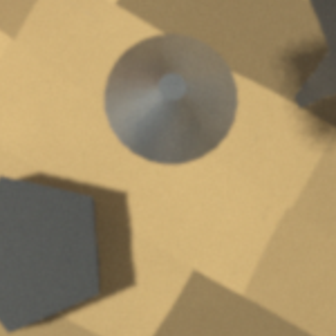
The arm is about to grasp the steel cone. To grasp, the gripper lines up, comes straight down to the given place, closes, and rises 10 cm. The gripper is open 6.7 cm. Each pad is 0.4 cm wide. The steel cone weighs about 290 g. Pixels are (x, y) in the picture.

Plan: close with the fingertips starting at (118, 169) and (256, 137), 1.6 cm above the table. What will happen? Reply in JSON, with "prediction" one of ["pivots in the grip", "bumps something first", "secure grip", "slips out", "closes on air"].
{"prediction": "closes on air"}
